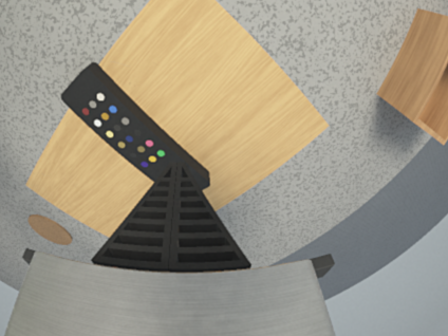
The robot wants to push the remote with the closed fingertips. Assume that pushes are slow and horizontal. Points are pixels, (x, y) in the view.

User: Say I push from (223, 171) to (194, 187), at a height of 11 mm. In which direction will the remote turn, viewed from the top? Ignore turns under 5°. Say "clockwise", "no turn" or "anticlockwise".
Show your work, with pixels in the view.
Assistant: In the view, it goes mostly left.
The center of mass is at (139, 141).
The push's line passes below the center of mass.
Pushing left, below the center of mass, turns it clockwise.
Answer: clockwise
